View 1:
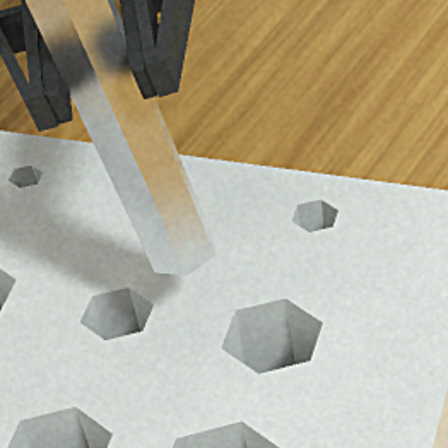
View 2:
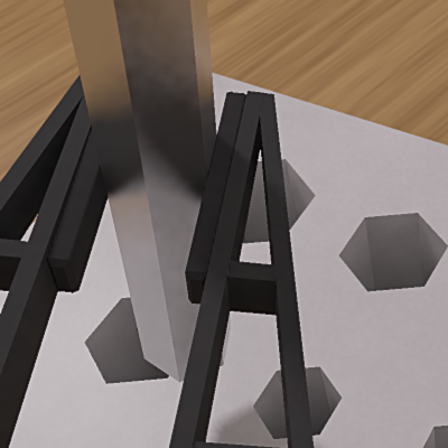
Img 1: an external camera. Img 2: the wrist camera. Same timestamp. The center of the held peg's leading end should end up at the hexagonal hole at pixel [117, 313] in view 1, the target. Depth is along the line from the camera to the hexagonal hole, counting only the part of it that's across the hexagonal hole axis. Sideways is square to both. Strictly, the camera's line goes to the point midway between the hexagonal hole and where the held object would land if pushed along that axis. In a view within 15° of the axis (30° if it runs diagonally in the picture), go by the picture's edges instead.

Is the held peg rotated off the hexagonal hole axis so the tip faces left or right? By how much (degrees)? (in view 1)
right, 9°
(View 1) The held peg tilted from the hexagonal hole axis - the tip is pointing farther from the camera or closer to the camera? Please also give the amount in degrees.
closer, 5°
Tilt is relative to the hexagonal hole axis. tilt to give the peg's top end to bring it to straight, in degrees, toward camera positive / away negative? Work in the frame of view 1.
+5°
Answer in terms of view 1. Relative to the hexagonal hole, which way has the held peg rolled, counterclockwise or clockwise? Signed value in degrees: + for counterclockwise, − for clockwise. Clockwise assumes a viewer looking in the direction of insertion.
24
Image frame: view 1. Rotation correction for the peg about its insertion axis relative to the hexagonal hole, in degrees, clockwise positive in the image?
+24
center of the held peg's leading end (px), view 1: (183, 252)
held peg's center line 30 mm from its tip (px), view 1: (101, 70)
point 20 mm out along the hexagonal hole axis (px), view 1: (87, 208)
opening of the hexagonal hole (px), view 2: (297, 401)
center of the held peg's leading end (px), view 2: (188, 342)
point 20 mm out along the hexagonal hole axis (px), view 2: (270, 305)
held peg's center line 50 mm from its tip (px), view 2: (139, 7)
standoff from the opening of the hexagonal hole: 10.9 mm
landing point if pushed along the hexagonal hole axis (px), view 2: (208, 391)
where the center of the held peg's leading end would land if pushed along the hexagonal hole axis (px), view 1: (195, 307)
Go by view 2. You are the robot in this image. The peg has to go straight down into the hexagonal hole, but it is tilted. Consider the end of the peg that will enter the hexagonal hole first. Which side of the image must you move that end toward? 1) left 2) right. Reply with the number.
2
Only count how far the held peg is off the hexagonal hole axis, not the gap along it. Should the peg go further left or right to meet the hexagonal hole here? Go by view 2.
right
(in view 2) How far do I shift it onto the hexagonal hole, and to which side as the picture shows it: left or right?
9.4 mm to the right
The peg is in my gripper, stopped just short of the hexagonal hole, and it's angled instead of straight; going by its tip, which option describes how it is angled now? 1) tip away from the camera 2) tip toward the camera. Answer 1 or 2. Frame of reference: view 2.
1
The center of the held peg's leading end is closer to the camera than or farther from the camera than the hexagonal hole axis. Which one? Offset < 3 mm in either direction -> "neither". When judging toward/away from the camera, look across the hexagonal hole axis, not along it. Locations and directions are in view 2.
farther
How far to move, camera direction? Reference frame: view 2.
5.9 mm toward the camera.
